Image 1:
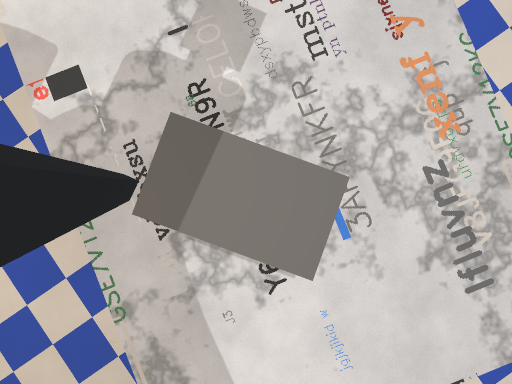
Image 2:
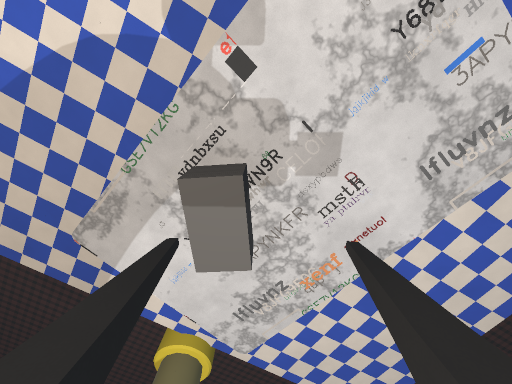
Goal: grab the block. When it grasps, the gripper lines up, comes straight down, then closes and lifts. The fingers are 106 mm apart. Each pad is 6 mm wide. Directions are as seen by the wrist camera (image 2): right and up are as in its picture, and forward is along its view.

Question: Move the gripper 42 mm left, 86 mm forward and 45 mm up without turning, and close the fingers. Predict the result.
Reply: It's held firmly, and lifts cleanly.

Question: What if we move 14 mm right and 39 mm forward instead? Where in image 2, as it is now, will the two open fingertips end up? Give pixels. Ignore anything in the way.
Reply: [212, 230] and [343, 232]

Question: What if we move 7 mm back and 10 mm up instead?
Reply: [174, 227] and [350, 230]

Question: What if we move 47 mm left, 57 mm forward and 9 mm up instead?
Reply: [148, 216] and [266, 218]

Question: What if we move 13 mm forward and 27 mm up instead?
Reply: [185, 198] and [338, 200]

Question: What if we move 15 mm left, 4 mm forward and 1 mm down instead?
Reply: [159, 241] and [320, 244]

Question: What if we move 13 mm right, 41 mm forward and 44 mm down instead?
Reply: [212, 282] and [341, 285]

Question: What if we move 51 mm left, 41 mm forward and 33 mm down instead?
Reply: [134, 270] and [262, 273]

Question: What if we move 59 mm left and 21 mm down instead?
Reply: [86, 274] and [251, 278]
